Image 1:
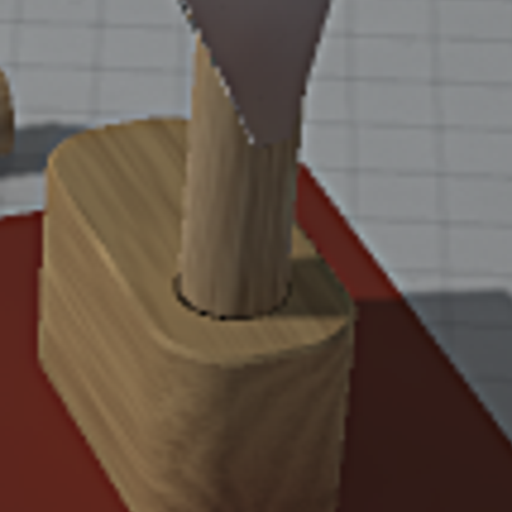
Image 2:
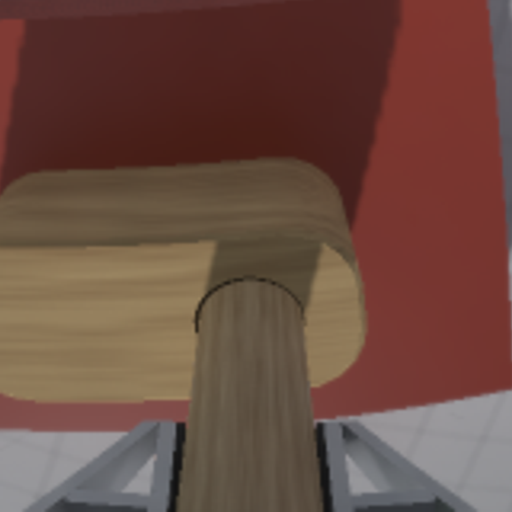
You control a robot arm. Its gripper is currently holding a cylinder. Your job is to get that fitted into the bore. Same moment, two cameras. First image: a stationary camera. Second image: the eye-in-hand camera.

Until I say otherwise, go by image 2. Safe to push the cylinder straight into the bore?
Yes. It's lined up and straight, so slide it straight in.
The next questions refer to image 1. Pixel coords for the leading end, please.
(232, 287)
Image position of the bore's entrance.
(231, 287)
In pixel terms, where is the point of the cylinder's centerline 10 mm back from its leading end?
(238, 213)
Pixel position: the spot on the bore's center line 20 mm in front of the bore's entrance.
(243, 138)
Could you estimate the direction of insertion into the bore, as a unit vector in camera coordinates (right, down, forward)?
[0.04, 0.78, 0.63]
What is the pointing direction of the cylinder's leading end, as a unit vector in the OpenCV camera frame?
[0.04, 0.78, 0.63]
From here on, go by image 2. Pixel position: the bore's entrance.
(249, 322)
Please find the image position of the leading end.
(251, 322)
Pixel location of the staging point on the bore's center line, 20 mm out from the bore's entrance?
(249, 407)
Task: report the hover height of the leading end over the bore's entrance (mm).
0
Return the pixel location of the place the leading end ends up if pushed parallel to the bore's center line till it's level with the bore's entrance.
(251, 322)
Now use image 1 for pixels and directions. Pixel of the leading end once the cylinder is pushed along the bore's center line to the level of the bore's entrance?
(232, 288)
